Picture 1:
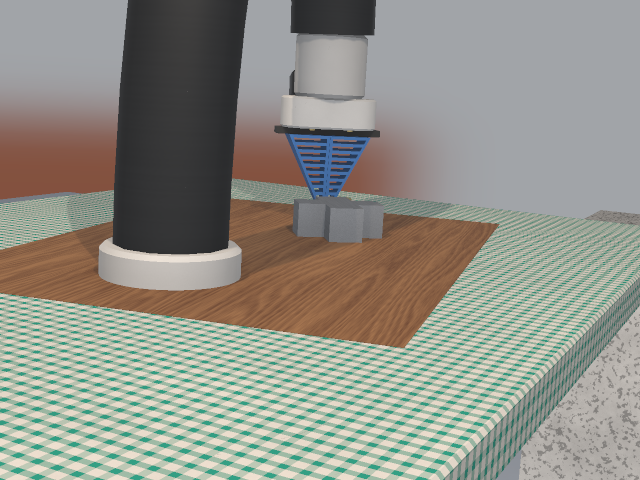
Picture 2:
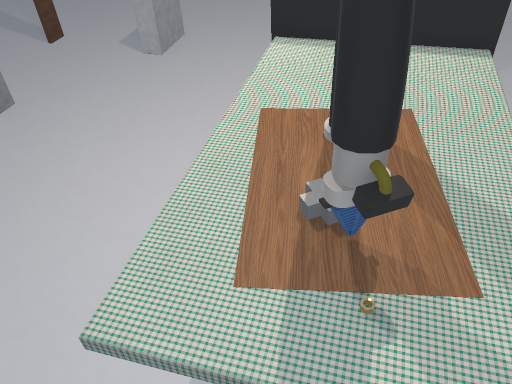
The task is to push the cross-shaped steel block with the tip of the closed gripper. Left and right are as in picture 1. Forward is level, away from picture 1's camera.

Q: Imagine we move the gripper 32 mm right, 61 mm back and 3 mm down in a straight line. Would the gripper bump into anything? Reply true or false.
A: true
